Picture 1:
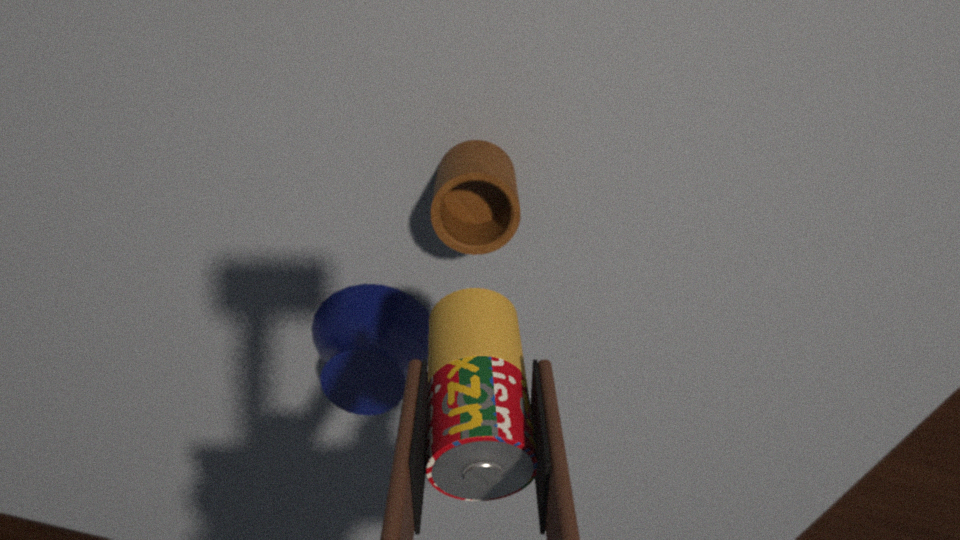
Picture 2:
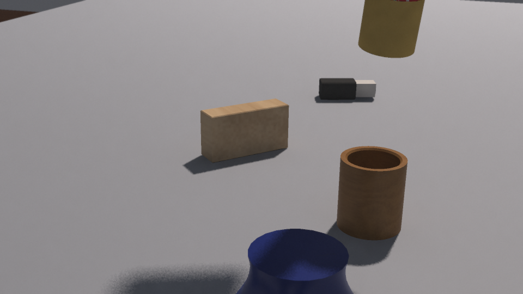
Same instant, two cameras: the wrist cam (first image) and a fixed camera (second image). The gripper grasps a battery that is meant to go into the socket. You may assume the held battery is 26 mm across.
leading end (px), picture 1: (473, 320)
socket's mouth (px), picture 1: (475, 215)
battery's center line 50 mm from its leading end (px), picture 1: (482, 471)
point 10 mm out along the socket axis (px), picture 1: (475, 227)
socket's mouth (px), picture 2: (373, 158)
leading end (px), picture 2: (386, 47)
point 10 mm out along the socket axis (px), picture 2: (375, 139)
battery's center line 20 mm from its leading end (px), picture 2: (393, 5)
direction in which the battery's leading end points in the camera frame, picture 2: [-0.08, 0.87, 0.49]
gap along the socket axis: 58 mm
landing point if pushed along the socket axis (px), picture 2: (376, 163)
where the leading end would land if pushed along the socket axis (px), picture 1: (474, 232)
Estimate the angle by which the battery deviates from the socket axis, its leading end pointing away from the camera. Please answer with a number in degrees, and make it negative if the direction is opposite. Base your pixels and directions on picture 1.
-9
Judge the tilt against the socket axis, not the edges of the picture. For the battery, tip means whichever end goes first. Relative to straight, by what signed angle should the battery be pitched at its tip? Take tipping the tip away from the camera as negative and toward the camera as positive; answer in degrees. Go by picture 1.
-9°
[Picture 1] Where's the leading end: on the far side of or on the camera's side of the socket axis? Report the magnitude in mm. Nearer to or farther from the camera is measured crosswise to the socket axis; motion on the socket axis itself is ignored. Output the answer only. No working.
far side, 7 mm
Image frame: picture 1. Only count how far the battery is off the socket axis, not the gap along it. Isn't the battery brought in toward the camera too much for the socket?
No
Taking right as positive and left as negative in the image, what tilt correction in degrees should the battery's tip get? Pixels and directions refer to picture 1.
3°
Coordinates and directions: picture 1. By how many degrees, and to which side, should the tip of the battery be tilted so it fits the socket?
3° to the right
